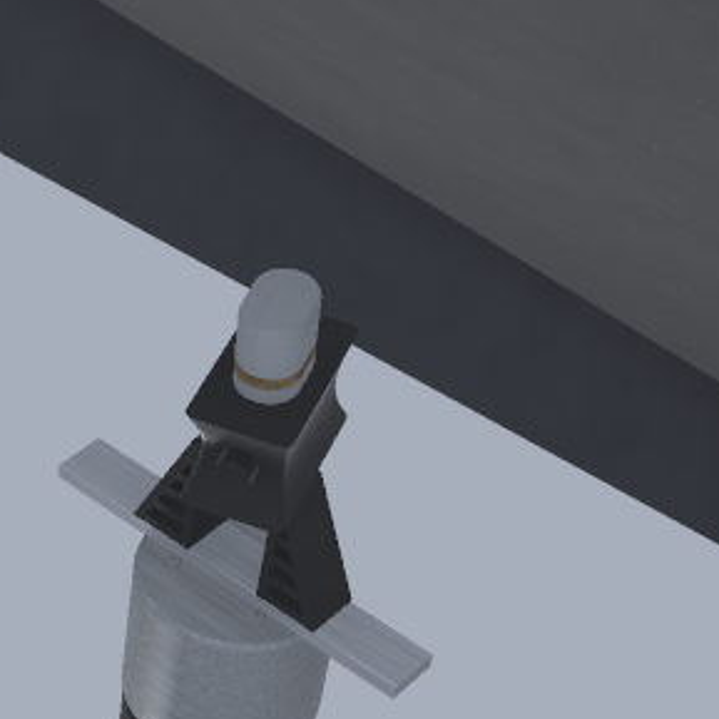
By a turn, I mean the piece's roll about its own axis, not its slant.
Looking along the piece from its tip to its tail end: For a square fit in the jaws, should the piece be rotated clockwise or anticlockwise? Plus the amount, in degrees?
18 degrees clockwise
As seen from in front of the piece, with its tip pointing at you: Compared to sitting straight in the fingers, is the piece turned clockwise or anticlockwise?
anticlockwise
